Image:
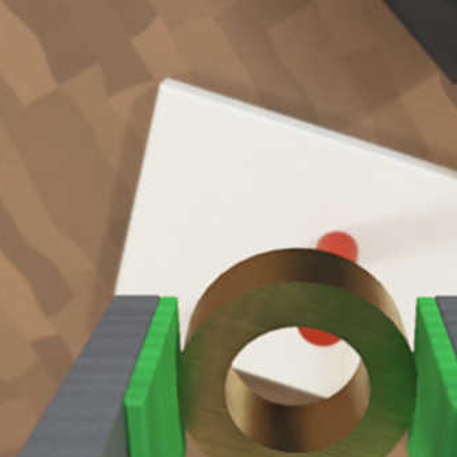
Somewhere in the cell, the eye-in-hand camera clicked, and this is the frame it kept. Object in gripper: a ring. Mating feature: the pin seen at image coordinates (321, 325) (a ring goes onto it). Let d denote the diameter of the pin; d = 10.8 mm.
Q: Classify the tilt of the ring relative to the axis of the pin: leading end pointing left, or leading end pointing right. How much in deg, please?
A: Left, 8.1°

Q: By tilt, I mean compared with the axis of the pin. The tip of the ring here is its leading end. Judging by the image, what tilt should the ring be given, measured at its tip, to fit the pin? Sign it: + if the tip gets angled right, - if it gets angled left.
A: 8.1°

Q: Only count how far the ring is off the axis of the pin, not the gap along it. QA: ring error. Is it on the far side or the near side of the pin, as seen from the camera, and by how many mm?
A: Near side, 28.2 mm

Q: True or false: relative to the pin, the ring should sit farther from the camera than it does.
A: True

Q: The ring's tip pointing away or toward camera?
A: away
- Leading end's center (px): (295, 348)
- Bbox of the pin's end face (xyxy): [296, 302, 347, 347]
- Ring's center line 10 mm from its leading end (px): (297, 386)
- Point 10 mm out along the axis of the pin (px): (316, 349)
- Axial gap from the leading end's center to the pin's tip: 5.74 cm
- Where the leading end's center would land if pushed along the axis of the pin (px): (333, 199)
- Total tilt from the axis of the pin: 9.1°
